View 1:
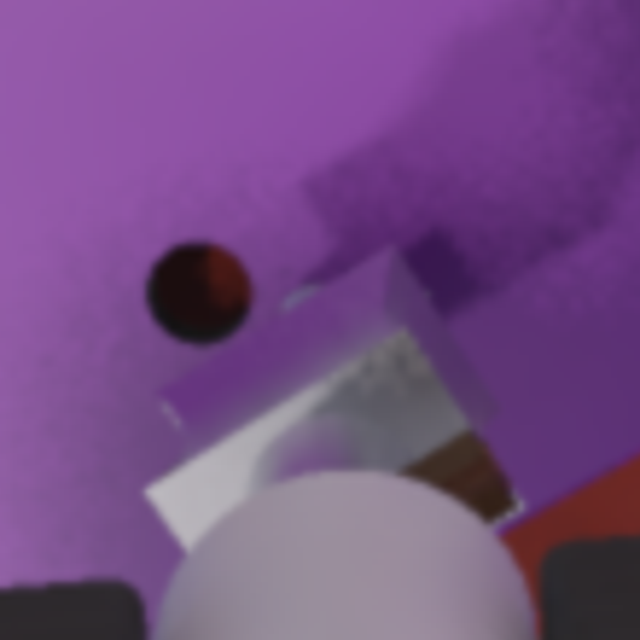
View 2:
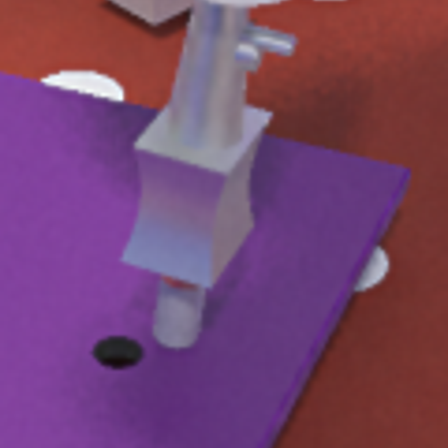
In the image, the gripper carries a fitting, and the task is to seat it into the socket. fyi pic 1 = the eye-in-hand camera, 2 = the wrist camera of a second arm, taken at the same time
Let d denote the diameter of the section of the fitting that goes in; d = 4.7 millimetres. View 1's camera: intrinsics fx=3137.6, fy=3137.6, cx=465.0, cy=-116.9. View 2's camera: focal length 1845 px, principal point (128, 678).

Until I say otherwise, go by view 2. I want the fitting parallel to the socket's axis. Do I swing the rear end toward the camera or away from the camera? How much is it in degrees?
4° toward

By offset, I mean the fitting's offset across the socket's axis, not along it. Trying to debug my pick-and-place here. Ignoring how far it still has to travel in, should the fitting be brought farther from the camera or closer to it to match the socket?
Closer

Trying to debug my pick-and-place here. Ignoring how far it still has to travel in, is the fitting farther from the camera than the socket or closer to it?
Farther

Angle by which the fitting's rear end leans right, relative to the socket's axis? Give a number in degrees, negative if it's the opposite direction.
5
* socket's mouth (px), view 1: (199, 293)
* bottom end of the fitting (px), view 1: (323, 327)
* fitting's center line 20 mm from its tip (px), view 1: (333, 471)
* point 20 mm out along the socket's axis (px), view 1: (141, 430)
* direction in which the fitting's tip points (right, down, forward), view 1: [-0.07, -0.17, 0.98]
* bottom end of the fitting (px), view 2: (175, 335)
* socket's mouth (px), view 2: (118, 352)
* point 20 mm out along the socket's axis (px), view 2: (119, 184)
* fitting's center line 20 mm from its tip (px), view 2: (199, 160)
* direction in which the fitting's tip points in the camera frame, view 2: [-0.10, 0.69, 0.71]
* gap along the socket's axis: 0 mm
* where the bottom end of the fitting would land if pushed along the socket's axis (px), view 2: (175, 338)
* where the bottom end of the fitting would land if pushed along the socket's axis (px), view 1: (324, 325)

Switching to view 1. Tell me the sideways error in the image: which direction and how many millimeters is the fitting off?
Right, 6 mm

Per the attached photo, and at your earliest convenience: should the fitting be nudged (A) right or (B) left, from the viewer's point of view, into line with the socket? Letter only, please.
B
